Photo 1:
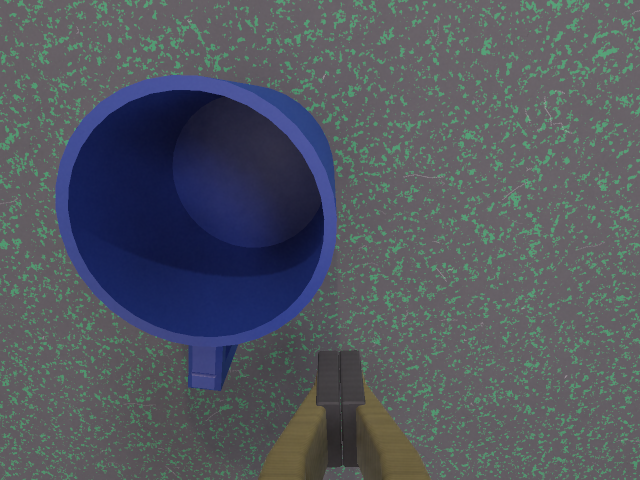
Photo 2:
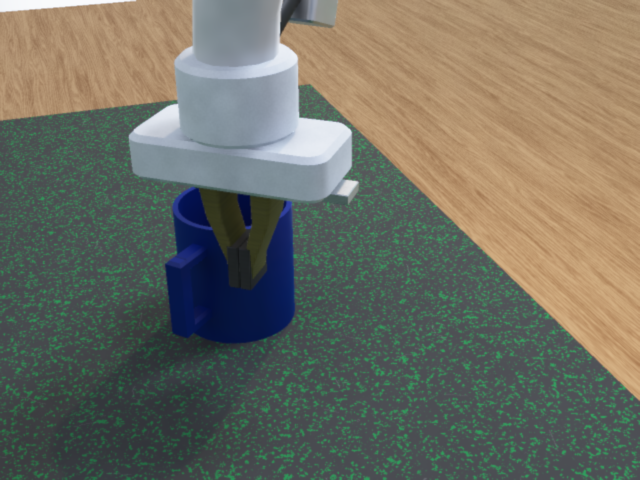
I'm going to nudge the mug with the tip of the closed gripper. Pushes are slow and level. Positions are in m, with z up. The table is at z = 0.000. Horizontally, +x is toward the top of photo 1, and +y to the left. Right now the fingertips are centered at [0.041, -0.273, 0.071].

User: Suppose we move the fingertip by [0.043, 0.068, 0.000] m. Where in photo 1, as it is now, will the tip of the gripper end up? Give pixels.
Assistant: [136, 266]

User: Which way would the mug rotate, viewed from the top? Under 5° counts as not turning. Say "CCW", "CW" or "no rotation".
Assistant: CW

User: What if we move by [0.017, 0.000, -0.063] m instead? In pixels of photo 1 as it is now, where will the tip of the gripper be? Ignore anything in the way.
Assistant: [337, 267]
